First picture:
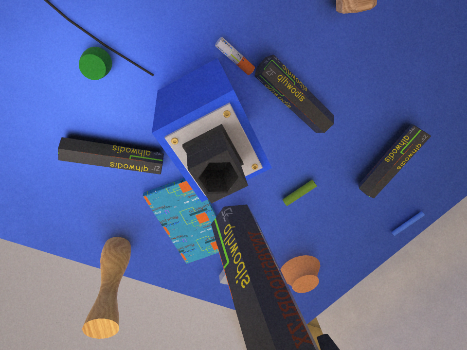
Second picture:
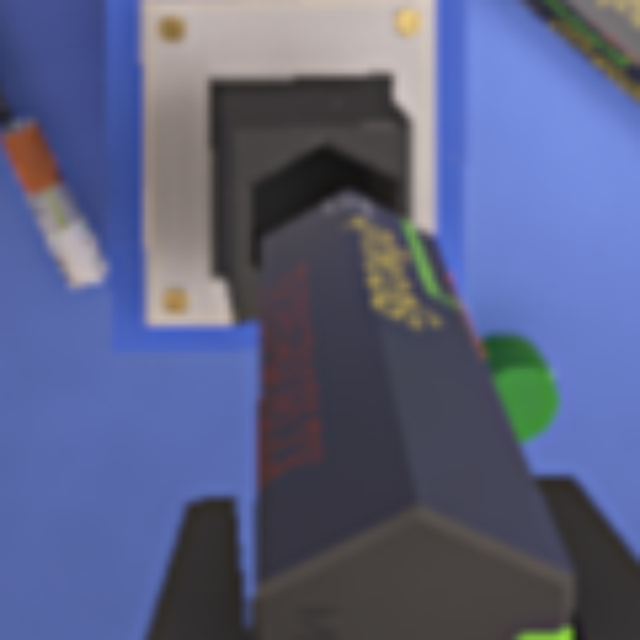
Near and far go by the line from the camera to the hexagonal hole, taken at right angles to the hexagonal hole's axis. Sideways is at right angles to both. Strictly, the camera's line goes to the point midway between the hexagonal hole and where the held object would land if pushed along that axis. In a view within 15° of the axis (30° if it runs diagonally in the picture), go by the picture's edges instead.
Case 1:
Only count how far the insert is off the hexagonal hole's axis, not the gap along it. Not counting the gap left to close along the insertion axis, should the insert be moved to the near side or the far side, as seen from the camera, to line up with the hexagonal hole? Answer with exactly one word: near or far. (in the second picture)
far

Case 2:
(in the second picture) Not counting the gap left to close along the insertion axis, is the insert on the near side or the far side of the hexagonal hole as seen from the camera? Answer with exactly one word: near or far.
near

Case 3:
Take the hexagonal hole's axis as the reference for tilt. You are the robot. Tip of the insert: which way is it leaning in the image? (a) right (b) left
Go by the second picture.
a

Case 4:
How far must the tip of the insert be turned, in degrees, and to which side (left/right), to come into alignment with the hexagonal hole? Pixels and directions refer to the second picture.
4 degrees, left

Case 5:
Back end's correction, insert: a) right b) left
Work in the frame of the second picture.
a

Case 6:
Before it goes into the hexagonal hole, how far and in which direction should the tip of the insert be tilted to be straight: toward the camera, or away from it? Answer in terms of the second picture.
3° toward the camera

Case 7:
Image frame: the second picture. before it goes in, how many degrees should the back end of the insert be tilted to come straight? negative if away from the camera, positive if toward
-3°
